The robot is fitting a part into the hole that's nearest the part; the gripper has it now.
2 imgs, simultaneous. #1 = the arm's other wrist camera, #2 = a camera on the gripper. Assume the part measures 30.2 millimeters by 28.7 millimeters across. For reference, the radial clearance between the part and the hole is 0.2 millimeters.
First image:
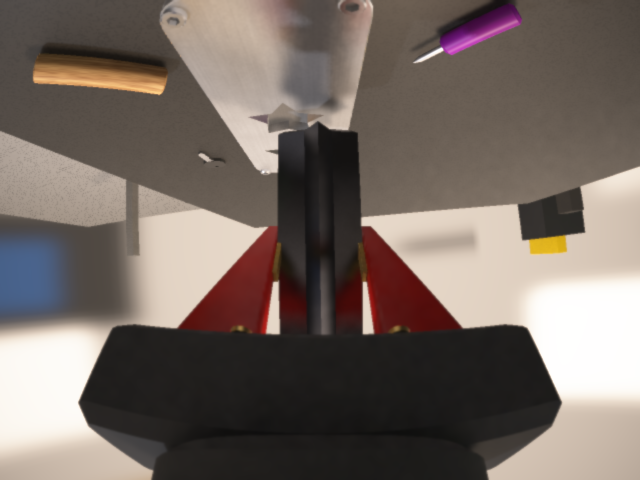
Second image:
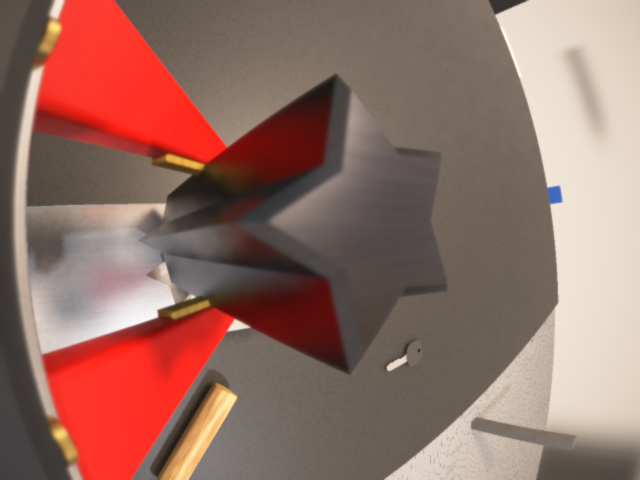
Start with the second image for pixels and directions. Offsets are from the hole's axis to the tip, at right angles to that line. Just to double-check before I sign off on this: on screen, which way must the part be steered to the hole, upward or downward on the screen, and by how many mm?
Downward, 12.8 mm
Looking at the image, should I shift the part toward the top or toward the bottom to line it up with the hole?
Shift it toward the bottom of the image.
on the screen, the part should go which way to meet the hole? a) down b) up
a
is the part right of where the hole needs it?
no
